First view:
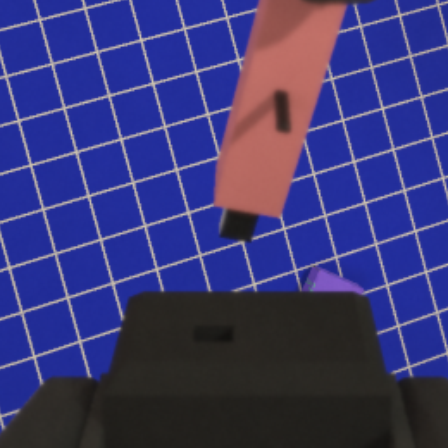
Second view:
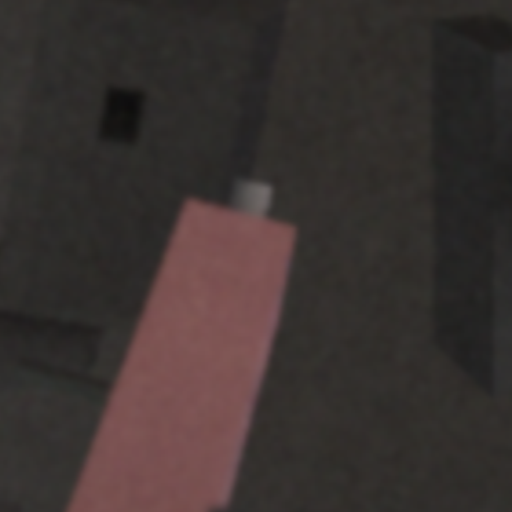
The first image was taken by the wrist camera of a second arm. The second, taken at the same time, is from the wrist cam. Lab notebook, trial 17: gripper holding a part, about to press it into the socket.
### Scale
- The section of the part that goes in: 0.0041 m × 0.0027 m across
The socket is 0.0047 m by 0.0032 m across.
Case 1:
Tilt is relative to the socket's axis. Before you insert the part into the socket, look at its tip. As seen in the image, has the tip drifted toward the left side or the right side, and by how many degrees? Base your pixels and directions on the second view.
The right side, 15 degrees

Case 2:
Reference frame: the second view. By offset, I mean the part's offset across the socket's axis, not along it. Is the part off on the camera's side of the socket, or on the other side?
the other side

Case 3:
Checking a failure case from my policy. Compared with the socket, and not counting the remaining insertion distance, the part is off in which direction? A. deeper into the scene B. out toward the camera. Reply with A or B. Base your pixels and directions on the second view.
A

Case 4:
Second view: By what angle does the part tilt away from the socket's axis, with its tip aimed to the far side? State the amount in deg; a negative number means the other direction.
-10

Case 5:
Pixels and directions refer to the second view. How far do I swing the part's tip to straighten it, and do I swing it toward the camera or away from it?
10°, away from the camera

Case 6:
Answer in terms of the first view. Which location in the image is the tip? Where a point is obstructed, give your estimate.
[235, 233]

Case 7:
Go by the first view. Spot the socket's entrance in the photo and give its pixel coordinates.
[213, 333]

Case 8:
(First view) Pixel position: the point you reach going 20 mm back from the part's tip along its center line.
[272, 102]

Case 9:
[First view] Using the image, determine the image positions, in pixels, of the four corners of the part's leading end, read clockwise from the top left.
[219, 223], [250, 229], [250, 243], [218, 237]

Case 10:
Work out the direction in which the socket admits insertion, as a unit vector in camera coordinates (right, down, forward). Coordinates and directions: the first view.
[0.00, 0.97, 0.26]

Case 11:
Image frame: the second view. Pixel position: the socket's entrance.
[122, 115]

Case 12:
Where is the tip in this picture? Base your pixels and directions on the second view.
[251, 204]

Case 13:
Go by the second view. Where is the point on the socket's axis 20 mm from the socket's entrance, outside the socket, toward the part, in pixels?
[119, 224]

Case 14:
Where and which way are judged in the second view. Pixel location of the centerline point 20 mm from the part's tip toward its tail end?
[194, 378]

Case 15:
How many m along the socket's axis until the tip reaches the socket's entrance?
0.0074 m

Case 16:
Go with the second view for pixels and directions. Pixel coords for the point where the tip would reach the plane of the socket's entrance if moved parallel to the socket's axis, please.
[245, 164]

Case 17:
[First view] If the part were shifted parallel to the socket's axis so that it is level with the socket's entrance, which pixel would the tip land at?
[235, 285]
